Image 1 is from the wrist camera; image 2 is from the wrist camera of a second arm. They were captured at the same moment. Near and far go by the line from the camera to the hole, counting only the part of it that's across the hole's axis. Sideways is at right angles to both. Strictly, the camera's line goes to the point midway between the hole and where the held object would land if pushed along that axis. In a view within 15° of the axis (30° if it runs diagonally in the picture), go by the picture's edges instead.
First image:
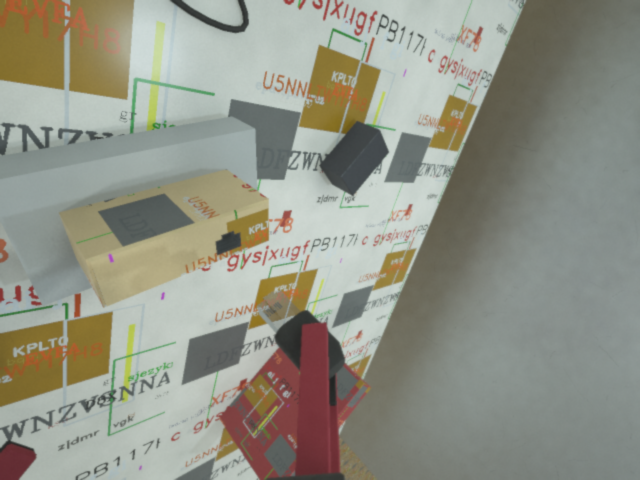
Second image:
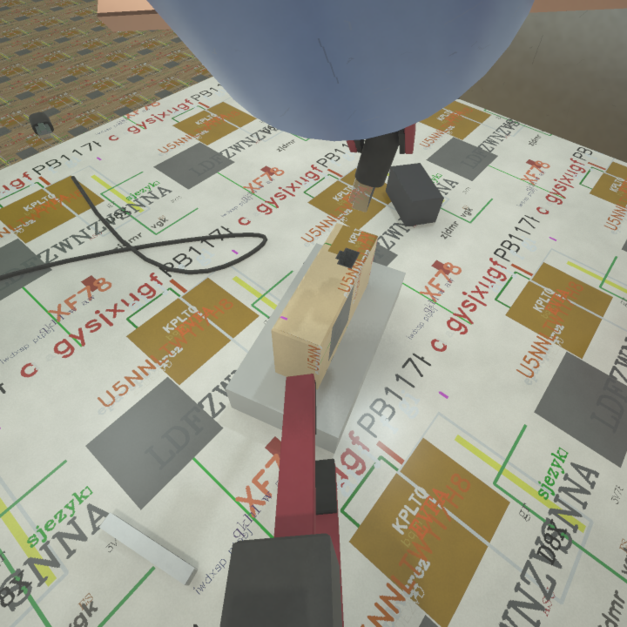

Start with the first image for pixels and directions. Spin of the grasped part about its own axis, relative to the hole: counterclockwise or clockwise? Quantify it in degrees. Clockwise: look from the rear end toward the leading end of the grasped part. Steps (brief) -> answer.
Across its leading end, its midline runs from x=257, y=309 to x=280, y=293
Matched to the hole, that would run from x=257, y=308 to x=280, y=295
So it's rolled about 11° counterclockwise
Answer: 11 degrees counterclockwise
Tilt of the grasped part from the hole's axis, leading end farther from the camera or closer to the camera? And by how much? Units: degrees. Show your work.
Leading end at x=269, y=301
30 mm back along its center line: x=316, y=352
If it were straight, that would be at x=315, y=347
The difference has a component of 5.1 px farther from the camera
At about 1.22 px/mm, that's 5.1 / 1.22 = 4.2 mm
Its rear end leans asin(4.2 / 30) = 8° that way, so its leading end points closer to the camera
Answer: 8 degrees closer
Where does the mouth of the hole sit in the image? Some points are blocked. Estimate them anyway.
x=228, y=243
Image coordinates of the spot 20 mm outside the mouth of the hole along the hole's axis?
x=251, y=264
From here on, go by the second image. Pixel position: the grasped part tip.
x=360, y=202
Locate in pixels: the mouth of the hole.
x=348, y=258
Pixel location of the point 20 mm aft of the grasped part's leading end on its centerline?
x=374, y=164
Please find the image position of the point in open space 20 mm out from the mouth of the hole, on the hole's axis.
x=352, y=229
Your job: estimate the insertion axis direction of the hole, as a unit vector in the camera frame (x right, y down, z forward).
[-0.03, 0.59, 0.81]
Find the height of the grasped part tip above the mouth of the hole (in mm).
41.7
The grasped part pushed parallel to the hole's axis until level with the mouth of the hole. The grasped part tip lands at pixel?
x=351, y=266
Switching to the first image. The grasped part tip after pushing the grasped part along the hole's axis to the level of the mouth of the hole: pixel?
x=219, y=253
